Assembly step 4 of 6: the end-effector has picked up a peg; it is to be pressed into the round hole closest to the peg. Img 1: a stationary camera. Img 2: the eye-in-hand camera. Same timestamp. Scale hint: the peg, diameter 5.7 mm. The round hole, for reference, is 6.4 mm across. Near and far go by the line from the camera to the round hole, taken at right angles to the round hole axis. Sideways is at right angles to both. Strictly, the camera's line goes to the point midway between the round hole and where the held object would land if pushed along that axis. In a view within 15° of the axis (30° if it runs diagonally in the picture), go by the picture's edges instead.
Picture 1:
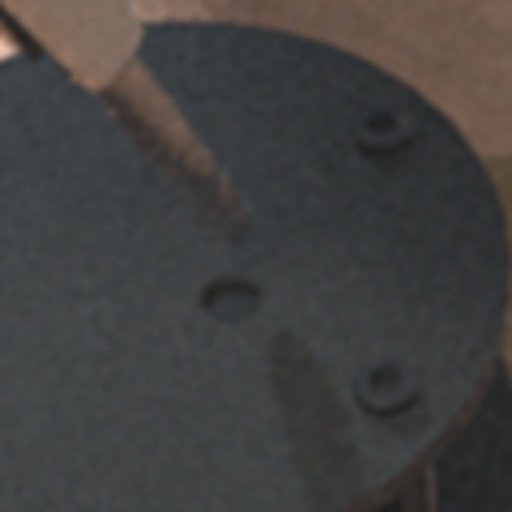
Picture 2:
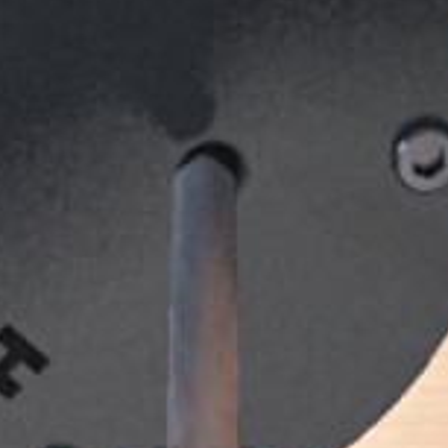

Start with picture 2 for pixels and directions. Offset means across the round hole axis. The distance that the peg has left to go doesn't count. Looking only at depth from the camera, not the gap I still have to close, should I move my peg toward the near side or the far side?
Toward the far side.
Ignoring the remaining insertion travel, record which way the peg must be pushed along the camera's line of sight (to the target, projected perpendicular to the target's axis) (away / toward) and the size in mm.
Away, 4 mm
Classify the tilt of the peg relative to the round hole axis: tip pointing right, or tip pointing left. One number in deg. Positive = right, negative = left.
14
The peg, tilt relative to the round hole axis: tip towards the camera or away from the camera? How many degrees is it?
15° towards
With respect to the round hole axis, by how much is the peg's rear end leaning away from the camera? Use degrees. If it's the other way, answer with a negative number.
15
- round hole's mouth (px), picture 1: (232, 297)
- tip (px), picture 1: (238, 234)
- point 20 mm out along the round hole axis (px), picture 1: (213, 163)
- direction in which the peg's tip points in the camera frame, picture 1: [0.43, 0.66, 0.62]
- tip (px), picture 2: (203, 161)
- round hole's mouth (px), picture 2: (212, 175)
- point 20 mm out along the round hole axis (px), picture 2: (246, 259)
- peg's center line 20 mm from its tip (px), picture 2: (203, 313)
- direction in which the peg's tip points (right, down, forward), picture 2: [0.00, -0.76, 0.66]
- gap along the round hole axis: 6 mm
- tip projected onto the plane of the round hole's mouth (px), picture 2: (195, 141)
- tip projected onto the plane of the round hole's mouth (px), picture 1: (243, 270)
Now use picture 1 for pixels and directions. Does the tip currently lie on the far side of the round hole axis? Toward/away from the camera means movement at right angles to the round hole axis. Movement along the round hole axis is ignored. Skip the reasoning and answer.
yes
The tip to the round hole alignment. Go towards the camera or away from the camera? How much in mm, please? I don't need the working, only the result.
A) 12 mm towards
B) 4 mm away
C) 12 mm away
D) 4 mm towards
D
